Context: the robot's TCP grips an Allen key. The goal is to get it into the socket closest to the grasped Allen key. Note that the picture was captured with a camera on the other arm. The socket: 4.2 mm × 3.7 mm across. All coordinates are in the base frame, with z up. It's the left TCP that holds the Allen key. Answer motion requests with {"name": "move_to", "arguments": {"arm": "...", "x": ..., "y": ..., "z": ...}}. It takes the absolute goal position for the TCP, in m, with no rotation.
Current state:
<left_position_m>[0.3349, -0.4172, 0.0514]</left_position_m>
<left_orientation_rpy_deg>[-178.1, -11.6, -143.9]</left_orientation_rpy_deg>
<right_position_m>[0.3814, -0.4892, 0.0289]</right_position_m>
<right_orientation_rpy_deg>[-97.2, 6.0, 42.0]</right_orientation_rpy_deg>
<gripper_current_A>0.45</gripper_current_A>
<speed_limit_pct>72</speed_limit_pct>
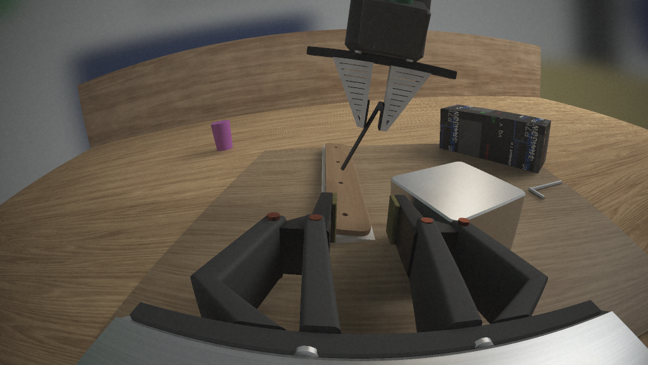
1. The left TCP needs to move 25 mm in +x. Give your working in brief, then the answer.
Now at [0.3349, -0.4172, 0.0514]
Move by [0.0250, 0.0000, 0.0000]
x: 0.3349 + 0.0250 = 0.3599
y: -0.4172 + 0.0000 = -0.4172
z: 0.0514 + 0.0000 = 0.0514
Answer: {"name": "move_to", "arguments": {"arm": "left", "x": 0.3599, "y": -0.4172, "z": 0.0514}}
